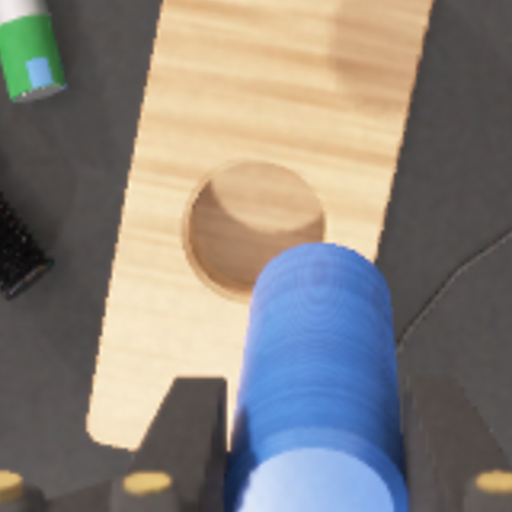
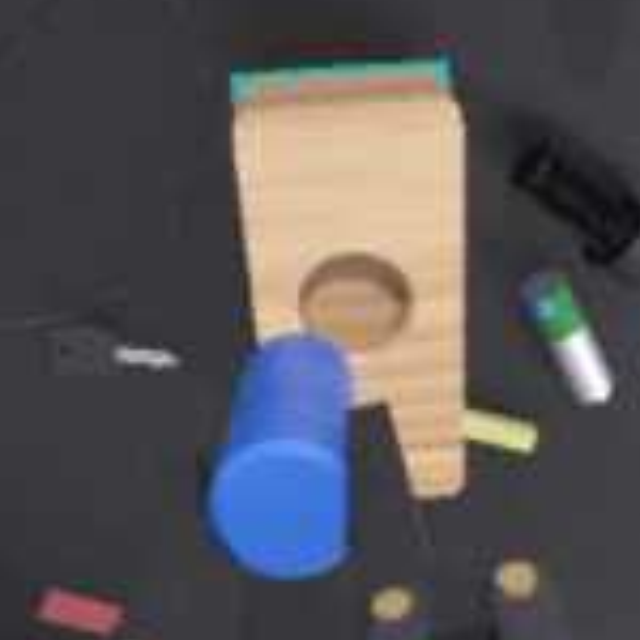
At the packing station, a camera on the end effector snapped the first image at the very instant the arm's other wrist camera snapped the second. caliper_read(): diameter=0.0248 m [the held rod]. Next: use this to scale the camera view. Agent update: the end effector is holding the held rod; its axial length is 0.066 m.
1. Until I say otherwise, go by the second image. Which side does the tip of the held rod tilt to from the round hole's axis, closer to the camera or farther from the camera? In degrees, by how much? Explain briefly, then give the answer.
If it were straight, the held rod would be seen about 31° from end-on
It's seen about 18° from end-on
Its back end leans 31 - 18 = 13° closer to the camera, so its tip points farther from the camera
=> Farther, 13 deg

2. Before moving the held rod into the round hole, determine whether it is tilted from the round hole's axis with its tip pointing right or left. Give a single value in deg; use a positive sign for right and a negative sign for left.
1

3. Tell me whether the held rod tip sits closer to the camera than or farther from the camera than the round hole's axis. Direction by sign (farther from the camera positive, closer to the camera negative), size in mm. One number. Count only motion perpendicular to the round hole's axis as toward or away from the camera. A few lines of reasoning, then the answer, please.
Tip at [299, 384], round hole at [353, 308]
Gap along the axis ≈ 42.9 mm
Pushed straight in, it lands at [299, 300]
Its miss has a component of 11.1 px closer to the camera
Scale that way ≈ 3.46 px/mm
Offset = 11.1 / 3.46 = 3.2 mm
=> -3.2

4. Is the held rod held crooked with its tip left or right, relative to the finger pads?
Left

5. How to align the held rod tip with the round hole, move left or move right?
Right

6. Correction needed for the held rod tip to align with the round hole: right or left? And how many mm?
Right, 13.8 mm
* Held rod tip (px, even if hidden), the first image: [321, 302]
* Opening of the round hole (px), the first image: [257, 231]
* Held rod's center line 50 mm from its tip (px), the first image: [316, 450]
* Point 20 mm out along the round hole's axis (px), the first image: [254, 246]
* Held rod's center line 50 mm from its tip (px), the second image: [289, 475]
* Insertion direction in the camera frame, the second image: [0.00, -0.62, 0.79]
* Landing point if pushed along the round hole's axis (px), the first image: [316, 260]

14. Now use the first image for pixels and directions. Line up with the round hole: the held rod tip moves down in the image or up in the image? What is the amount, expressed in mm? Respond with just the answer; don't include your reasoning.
Up, 6.3 mm

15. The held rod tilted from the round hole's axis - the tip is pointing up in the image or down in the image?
Up
